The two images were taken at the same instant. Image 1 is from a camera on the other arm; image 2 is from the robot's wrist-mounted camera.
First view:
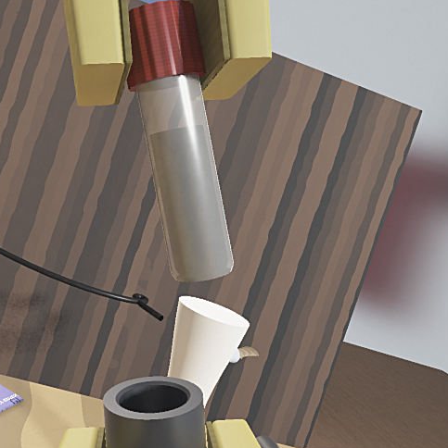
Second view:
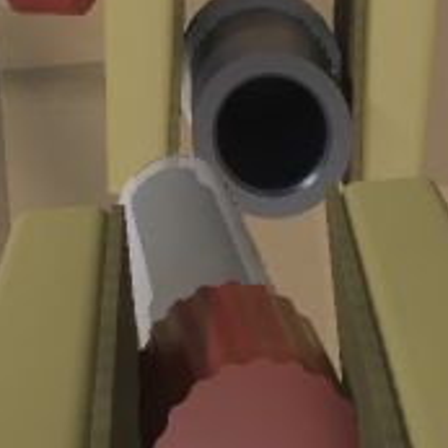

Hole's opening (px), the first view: [152, 395]
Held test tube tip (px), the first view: [203, 274]
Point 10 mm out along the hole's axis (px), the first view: [148, 334]
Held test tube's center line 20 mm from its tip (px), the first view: [180, 154]
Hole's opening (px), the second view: [272, 134]
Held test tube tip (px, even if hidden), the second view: [175, 212]
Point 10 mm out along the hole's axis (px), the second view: [278, 167]
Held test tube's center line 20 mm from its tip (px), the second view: [206, 308]
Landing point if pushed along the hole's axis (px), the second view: [176, 144]
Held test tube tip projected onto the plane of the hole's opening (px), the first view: [210, 388]
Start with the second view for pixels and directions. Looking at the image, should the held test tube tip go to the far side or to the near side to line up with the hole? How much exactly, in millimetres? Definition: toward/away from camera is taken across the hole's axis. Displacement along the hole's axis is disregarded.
0.2 mm to the near side
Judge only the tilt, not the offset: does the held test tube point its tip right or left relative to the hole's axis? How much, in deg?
7° left
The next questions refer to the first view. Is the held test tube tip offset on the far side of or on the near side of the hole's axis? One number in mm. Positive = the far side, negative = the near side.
2.0
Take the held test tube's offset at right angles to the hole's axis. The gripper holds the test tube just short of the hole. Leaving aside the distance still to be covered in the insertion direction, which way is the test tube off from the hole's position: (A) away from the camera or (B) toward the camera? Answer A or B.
A
